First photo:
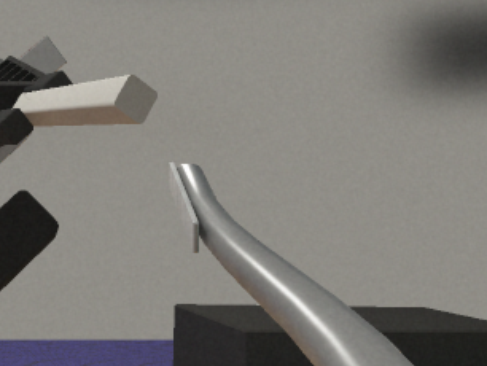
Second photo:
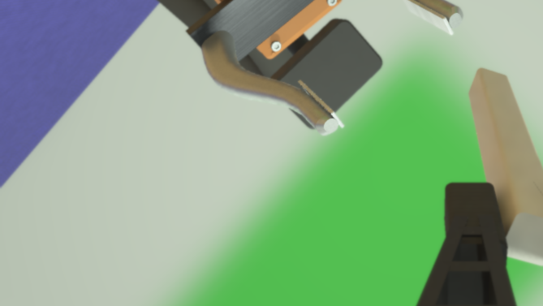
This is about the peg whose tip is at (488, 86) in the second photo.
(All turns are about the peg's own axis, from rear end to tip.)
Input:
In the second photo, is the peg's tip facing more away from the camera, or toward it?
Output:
away
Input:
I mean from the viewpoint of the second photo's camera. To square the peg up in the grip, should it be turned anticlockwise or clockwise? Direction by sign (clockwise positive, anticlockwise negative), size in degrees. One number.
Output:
-18
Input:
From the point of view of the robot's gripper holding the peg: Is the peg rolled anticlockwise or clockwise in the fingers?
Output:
clockwise
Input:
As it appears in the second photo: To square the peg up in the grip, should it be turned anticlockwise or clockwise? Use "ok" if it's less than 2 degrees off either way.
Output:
anticlockwise
